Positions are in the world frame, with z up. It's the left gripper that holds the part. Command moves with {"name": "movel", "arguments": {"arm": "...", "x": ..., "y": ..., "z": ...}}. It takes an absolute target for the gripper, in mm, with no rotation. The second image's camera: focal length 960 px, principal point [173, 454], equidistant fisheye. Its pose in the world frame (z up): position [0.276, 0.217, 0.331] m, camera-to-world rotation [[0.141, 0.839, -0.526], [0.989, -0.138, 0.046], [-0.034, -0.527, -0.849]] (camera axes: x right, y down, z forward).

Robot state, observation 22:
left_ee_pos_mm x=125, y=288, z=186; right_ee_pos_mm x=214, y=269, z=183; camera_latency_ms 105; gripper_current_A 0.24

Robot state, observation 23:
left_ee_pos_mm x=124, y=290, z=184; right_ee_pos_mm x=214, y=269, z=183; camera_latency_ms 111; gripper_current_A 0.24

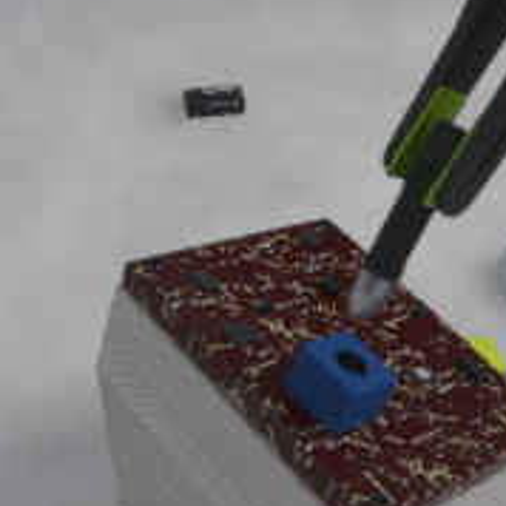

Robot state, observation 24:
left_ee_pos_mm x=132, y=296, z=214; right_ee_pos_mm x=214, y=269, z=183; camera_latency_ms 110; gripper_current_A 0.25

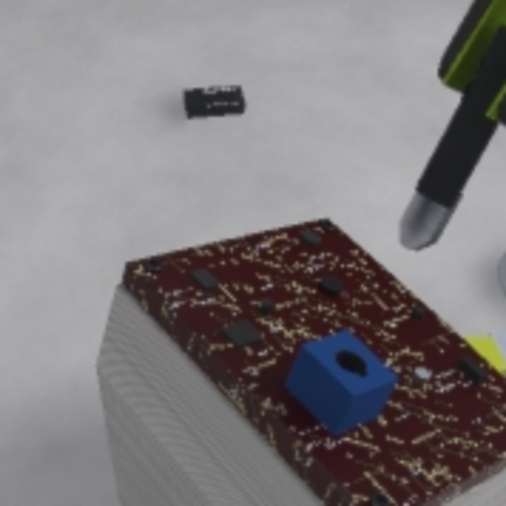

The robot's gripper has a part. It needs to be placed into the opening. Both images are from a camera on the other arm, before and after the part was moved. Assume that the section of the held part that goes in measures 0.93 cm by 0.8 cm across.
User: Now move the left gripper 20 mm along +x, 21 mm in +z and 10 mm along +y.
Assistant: {"name": "movel", "arguments": {"arm": "left", "x": 152, "y": 306, "z": 235}}
